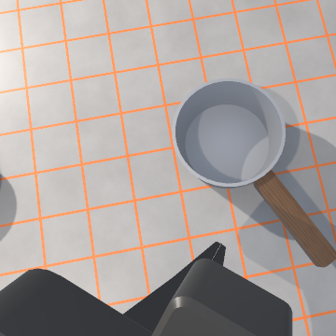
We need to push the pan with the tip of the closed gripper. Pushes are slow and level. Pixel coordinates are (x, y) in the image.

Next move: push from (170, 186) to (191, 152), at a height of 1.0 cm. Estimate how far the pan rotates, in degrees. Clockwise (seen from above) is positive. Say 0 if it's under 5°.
9
